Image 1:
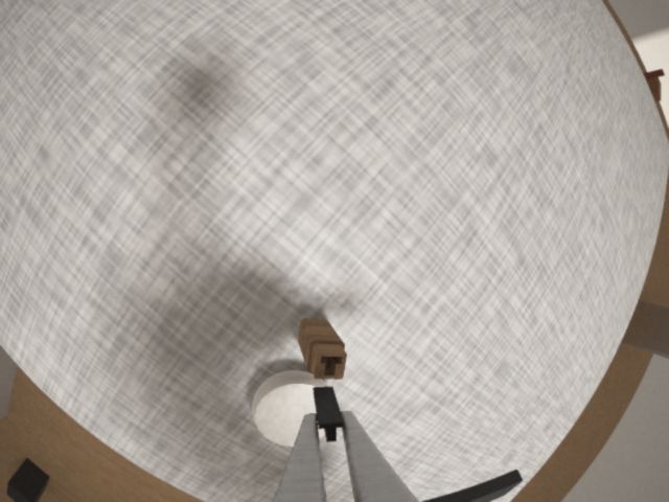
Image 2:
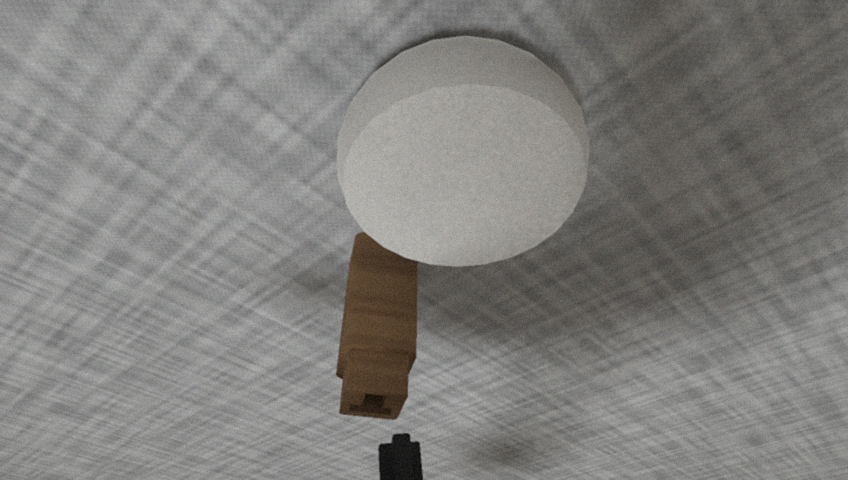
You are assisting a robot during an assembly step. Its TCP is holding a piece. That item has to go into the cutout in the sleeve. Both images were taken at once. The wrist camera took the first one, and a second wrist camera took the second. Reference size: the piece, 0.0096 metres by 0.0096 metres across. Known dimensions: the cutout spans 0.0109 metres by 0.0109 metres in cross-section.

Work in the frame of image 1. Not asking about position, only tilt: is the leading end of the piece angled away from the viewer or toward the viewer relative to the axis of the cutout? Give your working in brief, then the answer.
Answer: Leading end at (322, 394)
30 mm back along its center line: (330, 428)
If it were straight, that would be at (338, 432)
The difference has a component of 6.9 px toward the viewer
At about 1.83 px/mm, that's 6.9 / 1.83 = 3.8 mm
Its tail end leans asin(3.8 / 30) = 7° that way, so its leading end points away from the viewer
Answer: away
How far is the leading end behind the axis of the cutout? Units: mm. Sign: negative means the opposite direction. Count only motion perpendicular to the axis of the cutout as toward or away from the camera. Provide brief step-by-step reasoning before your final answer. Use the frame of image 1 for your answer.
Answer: Image 1: leading end at (322, 394), cutout at (330, 366)
Image 2: leading end at (399, 439), cutout at (372, 404)
Let g be the gap along the axis, d the offset away from image 1's camera, and s the offset to the right in image 1
s ≈ -9.4 mm
In image 1 it looks 11.0 mm out along the axis: 0.5 g + 0.86 d + 0.05 s = 11.0
In image 2 it looks 7.3 mm out along the axis: 0.91 g - 0.4 d + 0.15 s = 7.3
Solving: g = 12.3 mm, d = 6.2 mm
Answer: +6.2
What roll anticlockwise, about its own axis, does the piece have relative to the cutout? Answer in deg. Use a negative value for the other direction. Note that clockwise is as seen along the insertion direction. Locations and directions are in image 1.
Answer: +8
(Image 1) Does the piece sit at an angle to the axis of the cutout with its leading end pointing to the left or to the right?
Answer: right
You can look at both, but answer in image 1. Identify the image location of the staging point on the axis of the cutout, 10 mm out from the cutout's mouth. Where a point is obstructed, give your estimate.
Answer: (335, 375)
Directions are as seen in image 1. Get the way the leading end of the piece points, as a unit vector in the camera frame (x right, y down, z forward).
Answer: [-0.14, -0.02, 0.99]
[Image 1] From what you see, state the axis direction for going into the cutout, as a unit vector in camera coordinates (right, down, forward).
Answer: [-0.24, -0.12, 0.96]
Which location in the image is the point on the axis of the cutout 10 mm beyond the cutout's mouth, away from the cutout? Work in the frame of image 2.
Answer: (369, 443)
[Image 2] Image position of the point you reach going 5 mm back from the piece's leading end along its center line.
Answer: (401, 461)
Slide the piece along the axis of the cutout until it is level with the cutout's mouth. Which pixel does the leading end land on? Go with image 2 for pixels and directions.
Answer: (401, 389)
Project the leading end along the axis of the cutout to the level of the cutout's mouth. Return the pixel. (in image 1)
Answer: (318, 382)
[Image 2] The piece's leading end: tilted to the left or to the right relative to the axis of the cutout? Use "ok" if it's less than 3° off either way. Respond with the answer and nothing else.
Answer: left
